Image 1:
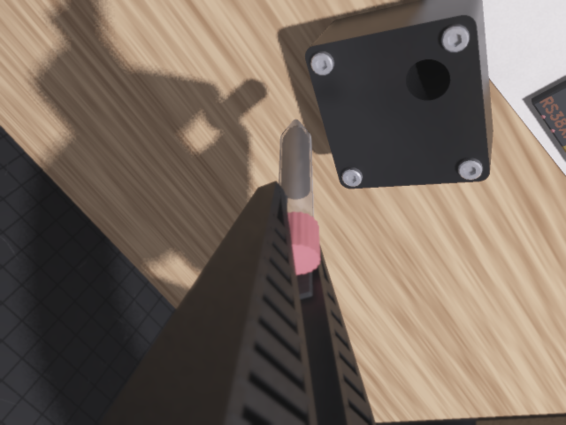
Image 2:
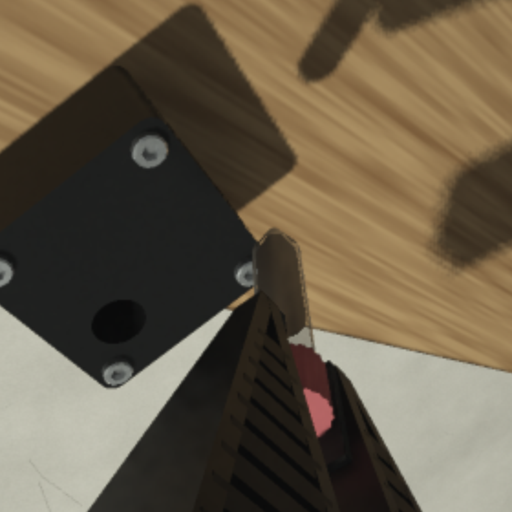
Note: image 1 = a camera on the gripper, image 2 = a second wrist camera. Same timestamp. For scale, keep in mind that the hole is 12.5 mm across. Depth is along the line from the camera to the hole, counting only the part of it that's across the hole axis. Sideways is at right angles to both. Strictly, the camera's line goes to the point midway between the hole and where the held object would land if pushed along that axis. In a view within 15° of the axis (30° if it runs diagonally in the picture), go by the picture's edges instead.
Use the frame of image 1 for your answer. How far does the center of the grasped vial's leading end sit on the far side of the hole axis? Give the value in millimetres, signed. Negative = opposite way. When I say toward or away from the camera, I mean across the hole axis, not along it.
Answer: 27.3
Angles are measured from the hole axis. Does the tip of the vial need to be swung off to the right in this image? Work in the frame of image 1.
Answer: Yes.
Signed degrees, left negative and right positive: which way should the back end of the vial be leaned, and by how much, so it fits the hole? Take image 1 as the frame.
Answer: -21°
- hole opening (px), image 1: (427, 80)
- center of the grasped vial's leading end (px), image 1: (295, 122)
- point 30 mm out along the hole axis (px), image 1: (410, 128)
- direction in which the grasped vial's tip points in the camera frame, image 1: [0.02, -0.73, 0.68]
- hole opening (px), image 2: (119, 322)
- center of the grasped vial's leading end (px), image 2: (274, 232)
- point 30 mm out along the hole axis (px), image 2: (158, 416)
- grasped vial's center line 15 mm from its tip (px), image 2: (278, 272)
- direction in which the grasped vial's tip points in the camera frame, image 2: [0.01, -0.57, 0.82]
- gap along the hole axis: 10.7 mm
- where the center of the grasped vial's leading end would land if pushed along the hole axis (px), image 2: (253, 206)
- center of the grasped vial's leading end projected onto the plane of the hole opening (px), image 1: (306, 107)
